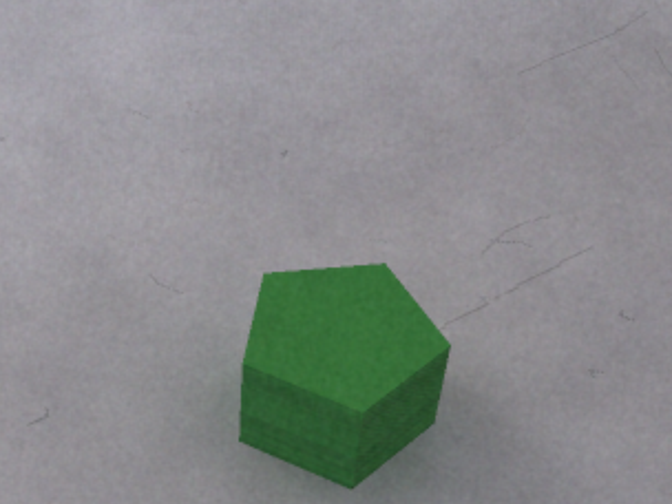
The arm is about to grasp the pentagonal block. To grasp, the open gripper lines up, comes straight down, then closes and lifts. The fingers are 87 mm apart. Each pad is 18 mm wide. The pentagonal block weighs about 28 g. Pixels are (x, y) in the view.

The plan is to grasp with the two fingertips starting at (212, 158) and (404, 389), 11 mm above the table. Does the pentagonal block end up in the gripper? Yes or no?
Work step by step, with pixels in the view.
Way in: a finger hits the pentagonal block at (383, 357).
Answer: No
